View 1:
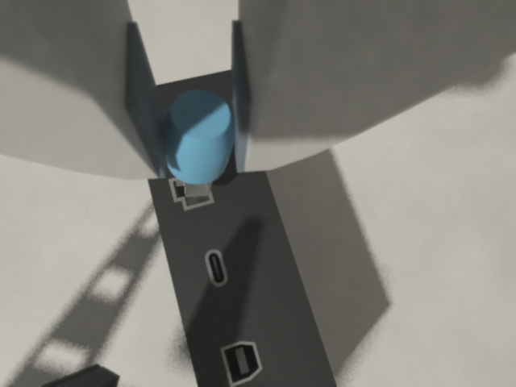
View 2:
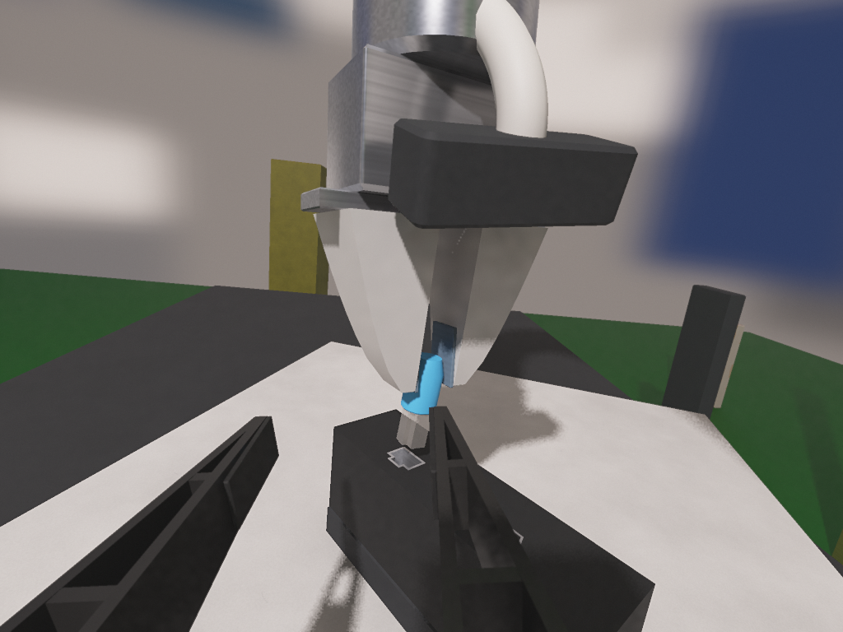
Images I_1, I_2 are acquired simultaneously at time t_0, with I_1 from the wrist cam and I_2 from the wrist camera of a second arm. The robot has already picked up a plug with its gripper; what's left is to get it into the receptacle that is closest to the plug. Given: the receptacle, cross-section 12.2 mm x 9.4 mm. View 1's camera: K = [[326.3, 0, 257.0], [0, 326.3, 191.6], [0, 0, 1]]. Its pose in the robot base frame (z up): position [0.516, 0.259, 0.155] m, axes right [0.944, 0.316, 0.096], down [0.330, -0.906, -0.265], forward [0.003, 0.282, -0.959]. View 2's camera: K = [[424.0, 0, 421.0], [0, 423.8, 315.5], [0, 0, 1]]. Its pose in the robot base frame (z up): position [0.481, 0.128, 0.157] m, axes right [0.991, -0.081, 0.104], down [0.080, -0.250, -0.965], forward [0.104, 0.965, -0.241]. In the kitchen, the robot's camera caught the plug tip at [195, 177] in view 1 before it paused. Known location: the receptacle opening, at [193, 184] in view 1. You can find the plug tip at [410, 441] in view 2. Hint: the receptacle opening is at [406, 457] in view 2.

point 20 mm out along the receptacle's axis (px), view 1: [186, 162]
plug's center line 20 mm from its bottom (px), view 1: [198, 150]
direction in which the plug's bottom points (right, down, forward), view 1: [-0.20, 0.27, 0.94]
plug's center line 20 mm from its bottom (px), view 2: [420, 396]
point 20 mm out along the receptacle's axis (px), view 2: [410, 413]
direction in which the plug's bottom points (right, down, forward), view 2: [-0.20, 0.96, 0.19]
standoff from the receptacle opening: 7.5 mm
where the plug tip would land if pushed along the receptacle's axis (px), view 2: [408, 457]
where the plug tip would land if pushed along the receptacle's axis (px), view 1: [197, 184]

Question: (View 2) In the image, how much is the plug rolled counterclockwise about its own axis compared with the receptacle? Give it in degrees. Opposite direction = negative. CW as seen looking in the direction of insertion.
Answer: -11

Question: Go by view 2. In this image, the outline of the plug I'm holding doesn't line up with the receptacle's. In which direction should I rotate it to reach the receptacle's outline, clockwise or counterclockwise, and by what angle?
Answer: Counterclockwise, 11°.

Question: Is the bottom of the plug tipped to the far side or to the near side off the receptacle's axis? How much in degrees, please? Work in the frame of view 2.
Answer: 3° to the near side

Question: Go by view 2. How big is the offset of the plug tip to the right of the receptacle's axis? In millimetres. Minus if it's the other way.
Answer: +1.1

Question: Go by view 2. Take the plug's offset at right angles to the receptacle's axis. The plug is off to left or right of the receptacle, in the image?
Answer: Right
